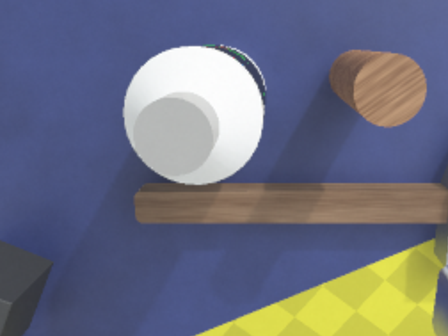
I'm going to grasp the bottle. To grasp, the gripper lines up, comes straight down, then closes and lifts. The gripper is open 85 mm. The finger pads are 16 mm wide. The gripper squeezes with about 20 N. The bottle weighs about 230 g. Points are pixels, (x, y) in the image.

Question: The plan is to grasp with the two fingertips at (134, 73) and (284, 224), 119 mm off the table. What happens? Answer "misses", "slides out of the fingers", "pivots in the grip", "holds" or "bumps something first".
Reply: holds
